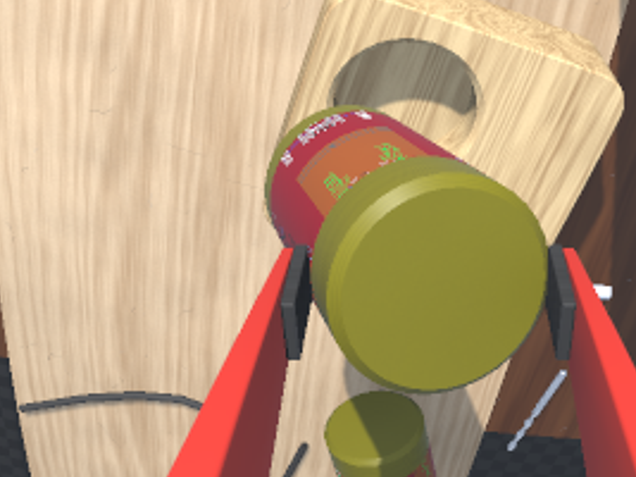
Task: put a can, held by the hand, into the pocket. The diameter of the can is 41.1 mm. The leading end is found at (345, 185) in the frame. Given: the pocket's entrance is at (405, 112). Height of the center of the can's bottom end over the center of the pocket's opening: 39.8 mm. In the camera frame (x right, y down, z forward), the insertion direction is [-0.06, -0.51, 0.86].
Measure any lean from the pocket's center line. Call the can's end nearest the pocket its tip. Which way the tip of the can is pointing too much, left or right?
It points too much to the left.

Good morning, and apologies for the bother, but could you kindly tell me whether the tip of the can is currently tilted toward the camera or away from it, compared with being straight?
Away

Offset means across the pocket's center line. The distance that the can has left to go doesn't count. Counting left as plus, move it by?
-16 mm

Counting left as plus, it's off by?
16 mm

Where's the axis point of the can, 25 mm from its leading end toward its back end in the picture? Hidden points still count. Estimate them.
(371, 213)

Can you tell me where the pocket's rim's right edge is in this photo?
(477, 111)

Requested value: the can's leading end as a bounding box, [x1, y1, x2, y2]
[272, 112, 415, 255]

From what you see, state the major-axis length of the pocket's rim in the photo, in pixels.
145

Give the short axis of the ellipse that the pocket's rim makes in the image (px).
129

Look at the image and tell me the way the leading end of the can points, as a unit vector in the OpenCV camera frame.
[-0.33, -0.23, 0.92]

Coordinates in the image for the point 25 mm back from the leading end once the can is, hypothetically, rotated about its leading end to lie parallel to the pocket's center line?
(342, 243)

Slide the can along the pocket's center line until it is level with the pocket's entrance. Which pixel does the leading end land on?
(349, 113)
